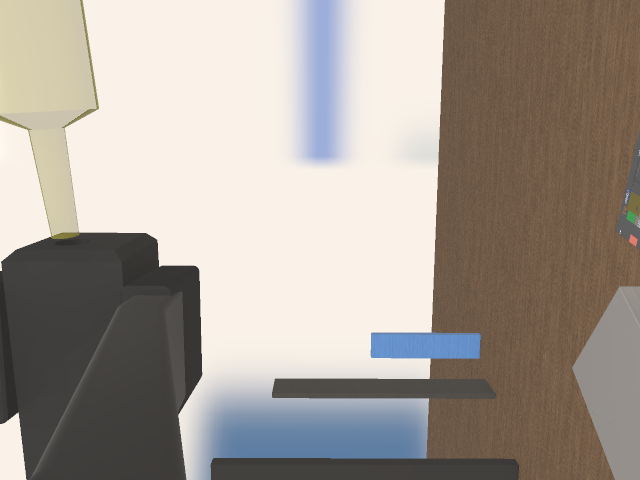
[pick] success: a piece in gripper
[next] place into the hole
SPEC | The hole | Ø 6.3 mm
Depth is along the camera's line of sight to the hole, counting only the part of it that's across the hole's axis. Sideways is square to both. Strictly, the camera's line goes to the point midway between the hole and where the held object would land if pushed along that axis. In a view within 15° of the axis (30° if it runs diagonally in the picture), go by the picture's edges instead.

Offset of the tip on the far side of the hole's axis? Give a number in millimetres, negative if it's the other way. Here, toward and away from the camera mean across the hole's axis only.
-0.3
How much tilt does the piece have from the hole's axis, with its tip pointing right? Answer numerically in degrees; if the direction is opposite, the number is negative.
4.3
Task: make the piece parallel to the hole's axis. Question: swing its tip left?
yes
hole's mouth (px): [72, 242]
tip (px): [65, 235]
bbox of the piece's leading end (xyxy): [51, 232, 79, 239]
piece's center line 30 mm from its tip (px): [36, 69]
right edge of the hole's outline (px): [90, 240]
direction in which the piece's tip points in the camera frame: [0.05, 0.97, 0.25]
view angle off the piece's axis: 78.5°
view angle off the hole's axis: 79.7°
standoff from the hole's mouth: 1.4 mm
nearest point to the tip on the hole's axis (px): [71, 235]
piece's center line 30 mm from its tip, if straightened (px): [50, 70]
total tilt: 4.7°
